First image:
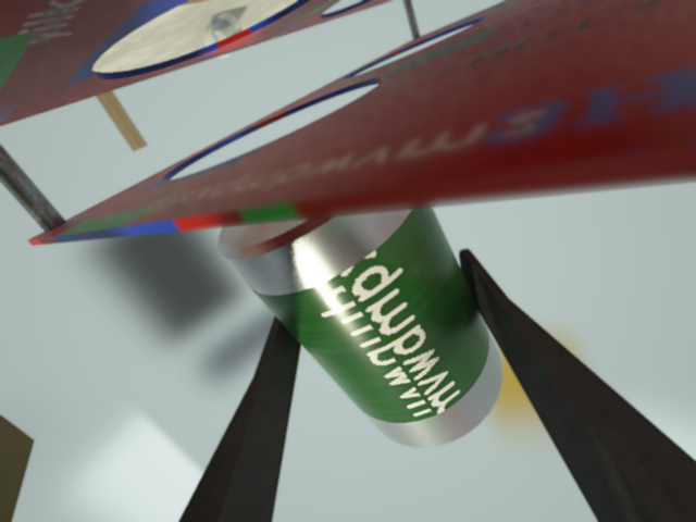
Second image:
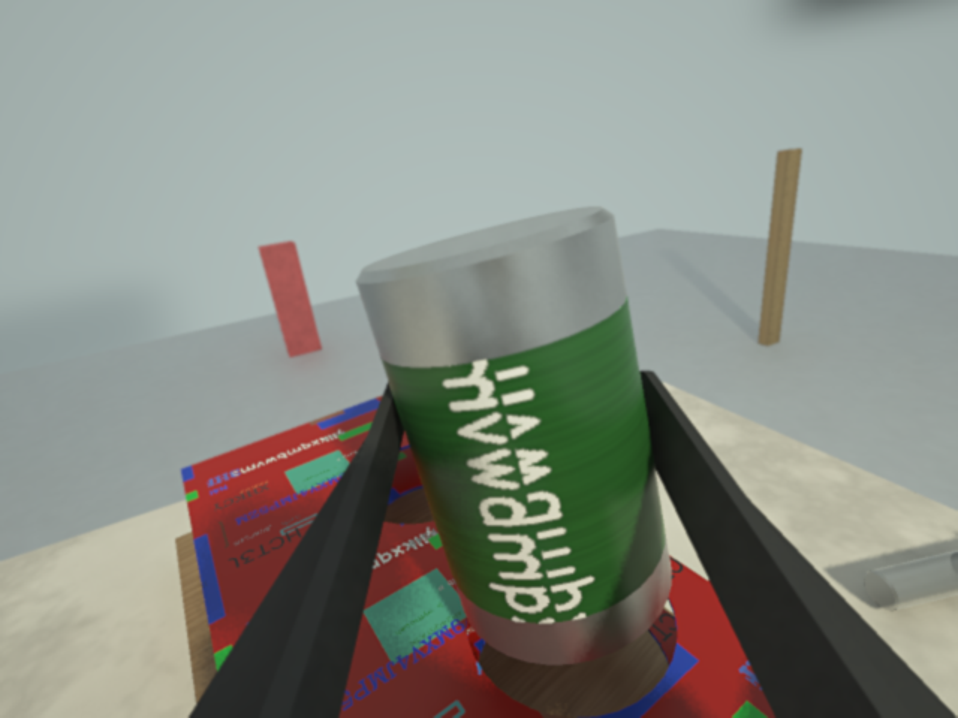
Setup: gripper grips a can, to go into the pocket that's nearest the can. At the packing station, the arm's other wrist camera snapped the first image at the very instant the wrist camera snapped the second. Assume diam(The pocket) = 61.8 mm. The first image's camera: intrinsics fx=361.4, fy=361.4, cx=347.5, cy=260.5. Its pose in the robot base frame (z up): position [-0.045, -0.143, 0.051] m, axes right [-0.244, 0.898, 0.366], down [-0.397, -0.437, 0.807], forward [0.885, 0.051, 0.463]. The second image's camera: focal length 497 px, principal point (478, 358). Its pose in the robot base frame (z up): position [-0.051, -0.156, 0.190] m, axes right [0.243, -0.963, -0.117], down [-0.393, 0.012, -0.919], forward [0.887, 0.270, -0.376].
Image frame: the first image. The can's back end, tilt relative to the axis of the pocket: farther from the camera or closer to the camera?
Farther
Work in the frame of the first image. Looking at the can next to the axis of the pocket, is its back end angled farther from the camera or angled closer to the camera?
Farther
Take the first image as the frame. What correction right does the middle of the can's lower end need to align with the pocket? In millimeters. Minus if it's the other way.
-0.5
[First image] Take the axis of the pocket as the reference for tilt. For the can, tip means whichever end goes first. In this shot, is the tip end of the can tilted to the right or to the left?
It's tilted to the left.
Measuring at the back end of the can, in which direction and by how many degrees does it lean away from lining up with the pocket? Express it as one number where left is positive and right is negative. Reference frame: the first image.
-8°
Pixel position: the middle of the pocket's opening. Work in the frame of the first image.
(275, 131)
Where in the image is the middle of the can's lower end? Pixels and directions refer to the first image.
(300, 182)
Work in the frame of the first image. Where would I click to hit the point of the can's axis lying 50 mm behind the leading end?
(378, 299)
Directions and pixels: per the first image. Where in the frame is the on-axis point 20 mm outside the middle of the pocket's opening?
(306, 198)
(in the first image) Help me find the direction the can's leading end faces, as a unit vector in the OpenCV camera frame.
[-0.48, -0.72, -0.50]
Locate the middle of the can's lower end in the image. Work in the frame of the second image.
(562, 575)
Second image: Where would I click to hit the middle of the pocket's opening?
(567, 610)
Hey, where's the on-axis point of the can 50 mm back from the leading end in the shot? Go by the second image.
(525, 423)
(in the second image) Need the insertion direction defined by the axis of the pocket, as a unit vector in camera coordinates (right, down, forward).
[0.12, 0.92, 0.38]
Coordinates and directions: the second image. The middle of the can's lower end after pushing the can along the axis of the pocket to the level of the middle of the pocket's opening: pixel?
(565, 613)
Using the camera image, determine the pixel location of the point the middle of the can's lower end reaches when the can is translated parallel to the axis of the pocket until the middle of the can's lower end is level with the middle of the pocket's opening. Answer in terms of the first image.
(277, 131)
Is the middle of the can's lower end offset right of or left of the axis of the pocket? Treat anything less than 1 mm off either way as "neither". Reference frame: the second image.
neither
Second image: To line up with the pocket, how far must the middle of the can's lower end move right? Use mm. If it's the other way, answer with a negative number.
0.6
